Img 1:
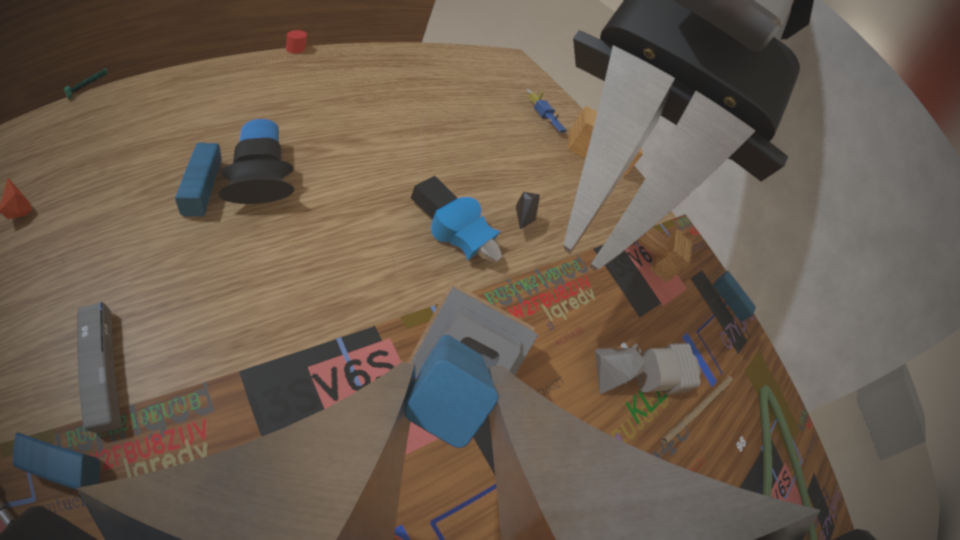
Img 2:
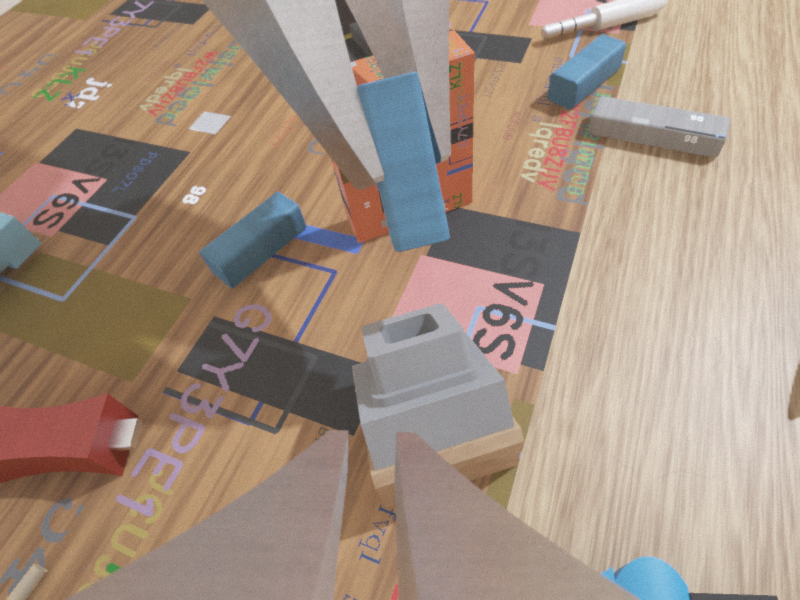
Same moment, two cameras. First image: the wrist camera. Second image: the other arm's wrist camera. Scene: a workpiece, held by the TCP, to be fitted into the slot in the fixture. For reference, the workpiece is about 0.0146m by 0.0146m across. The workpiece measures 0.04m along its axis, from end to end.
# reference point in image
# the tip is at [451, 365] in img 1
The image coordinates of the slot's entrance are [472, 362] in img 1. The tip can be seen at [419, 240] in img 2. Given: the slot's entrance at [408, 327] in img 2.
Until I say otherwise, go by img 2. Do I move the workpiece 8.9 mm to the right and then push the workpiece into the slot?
Not yet. That move goes the wrong way. Swing the workpiece's tail end 3° away from the viewer, pivoting on its tip. Turn it 4° anticlockwise, as seen from its tail end. Move the workpiece 8.9 mm to the left. Then guide it straight in.
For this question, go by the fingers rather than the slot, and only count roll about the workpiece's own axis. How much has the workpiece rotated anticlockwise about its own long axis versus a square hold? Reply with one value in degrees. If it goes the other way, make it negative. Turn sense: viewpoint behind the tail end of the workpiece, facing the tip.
-31
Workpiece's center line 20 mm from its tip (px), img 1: [451, 381]
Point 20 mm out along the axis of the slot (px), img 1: [475, 378]
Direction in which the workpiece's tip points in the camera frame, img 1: [-0.05, 0.05, 1.00]
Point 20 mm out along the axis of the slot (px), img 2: [390, 259]
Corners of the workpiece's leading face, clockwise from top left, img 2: [390, 240], [441, 228], [451, 239], [395, 253]
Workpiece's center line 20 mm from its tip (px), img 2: [403, 164]
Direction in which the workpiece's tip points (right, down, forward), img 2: [0.22, 0.91, 0.34]
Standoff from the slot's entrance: 23.1 mm
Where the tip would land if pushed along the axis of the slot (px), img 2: [439, 320]
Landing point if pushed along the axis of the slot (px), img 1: [452, 348]
